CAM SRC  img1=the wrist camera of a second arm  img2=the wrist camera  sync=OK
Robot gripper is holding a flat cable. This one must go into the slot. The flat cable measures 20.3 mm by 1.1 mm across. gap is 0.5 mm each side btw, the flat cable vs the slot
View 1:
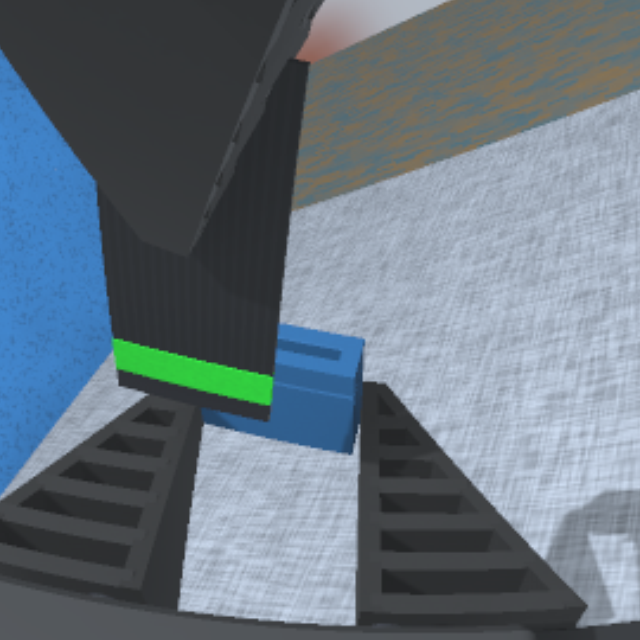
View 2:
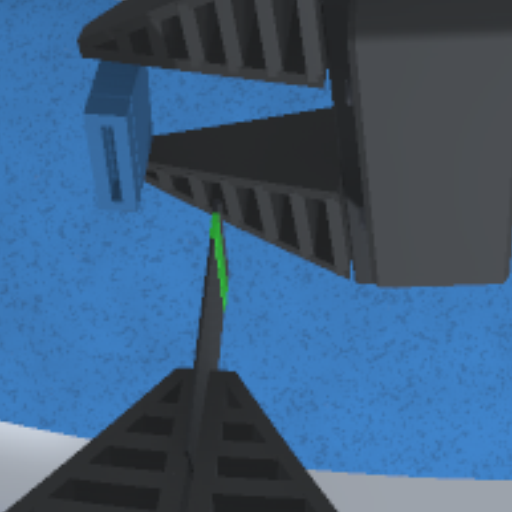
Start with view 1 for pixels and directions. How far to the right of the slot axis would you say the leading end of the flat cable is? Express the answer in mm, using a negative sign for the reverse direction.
-12.9

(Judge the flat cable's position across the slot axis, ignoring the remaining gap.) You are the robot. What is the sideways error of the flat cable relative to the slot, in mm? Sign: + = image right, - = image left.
-12.9 mm

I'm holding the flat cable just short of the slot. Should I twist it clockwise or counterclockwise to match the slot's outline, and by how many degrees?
Clockwise, 4 degrees.

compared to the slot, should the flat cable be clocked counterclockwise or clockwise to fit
clockwise

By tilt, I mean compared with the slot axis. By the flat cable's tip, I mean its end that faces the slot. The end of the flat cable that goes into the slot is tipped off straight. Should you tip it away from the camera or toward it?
toward

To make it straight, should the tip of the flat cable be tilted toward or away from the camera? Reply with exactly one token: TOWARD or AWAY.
TOWARD

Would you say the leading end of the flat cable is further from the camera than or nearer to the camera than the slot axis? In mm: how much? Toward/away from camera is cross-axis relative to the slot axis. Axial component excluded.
19.7 mm nearer

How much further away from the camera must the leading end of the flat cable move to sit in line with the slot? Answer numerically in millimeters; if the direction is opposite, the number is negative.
+19.7

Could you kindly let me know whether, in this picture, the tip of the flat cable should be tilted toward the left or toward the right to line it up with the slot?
The tip should be tilted toward the right.

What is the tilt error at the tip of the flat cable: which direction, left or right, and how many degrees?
Left, 6°
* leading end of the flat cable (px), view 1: [193, 401]
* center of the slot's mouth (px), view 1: [275, 342]
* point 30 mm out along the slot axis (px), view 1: [266, 199]
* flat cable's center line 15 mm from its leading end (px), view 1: [191, 330]
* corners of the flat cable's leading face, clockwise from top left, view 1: [121, 379], [270, 415], [268, 422], [118, 385]
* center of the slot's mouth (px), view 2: [111, 166]
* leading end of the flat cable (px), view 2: [222, 237]
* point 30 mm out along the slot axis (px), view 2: [82, 287]
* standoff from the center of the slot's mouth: 12.9 mm
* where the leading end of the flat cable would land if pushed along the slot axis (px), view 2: [227, 188]
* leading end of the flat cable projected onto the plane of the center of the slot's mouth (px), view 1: [205, 453]

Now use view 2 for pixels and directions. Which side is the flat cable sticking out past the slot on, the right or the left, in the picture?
right

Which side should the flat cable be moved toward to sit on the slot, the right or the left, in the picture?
left
